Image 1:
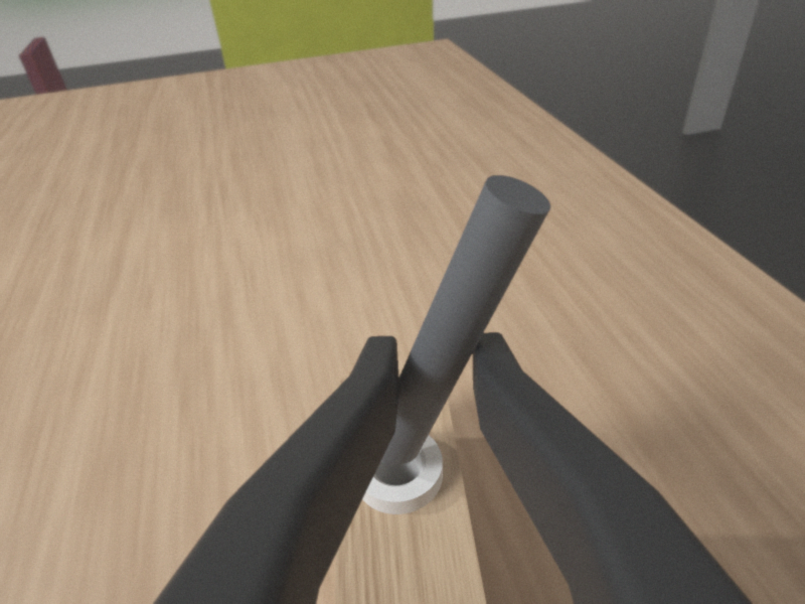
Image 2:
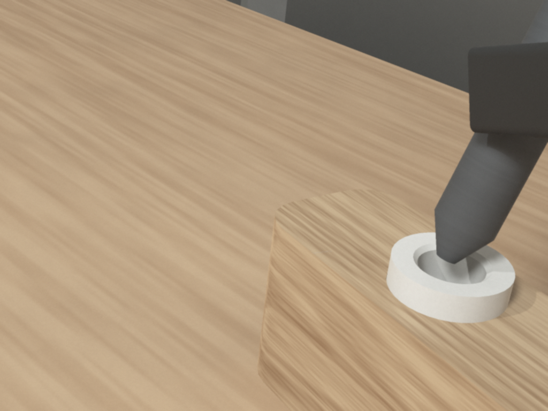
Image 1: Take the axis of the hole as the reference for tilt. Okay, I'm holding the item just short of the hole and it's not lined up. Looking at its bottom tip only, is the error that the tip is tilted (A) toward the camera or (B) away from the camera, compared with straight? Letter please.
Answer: B

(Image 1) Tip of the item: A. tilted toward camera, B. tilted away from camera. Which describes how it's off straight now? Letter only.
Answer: B

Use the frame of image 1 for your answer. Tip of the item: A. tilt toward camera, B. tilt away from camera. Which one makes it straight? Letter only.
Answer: A

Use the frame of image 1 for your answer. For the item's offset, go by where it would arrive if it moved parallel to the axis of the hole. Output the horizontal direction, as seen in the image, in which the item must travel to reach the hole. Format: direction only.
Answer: right

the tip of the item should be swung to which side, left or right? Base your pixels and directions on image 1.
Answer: right

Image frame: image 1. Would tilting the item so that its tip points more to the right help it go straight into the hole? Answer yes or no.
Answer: yes
